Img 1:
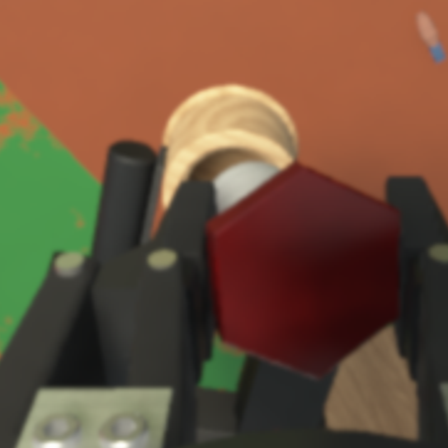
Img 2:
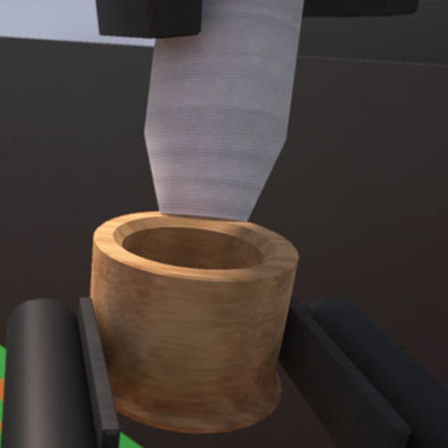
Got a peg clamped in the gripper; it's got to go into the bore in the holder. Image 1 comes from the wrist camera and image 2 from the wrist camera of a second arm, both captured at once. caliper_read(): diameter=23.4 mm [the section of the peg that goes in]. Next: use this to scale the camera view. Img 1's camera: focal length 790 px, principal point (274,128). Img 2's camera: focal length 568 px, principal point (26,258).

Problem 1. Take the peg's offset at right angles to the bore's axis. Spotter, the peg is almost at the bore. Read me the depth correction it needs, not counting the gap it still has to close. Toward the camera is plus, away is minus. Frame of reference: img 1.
-0.7 mm
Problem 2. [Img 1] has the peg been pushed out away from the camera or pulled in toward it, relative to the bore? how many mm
pulled in toward the camera, 0.7 mm
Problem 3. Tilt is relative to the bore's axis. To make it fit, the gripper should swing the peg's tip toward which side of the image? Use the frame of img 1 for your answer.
Right
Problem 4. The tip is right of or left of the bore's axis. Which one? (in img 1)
Right
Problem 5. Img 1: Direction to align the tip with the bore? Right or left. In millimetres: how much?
2.0 mm left
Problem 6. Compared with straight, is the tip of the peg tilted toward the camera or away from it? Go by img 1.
The tip is tilted 16° away from the camera.
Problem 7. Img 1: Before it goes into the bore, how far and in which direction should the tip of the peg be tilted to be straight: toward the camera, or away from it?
16° toward the camera
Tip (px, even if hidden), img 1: (241,199)
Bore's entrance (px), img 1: (233,195)
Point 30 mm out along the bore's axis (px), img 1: (236,264)
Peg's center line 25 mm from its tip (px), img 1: (264,224)
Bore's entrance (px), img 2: (192,239)
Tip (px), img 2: (202,218)
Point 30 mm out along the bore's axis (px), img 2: (214,58)
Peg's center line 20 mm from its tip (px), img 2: (216,103)
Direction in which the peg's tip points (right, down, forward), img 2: [-0.10, 0.99, 0.06]
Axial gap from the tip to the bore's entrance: 3.6 mm
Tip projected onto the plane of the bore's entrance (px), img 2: (200,237)
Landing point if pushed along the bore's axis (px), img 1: (241,192)
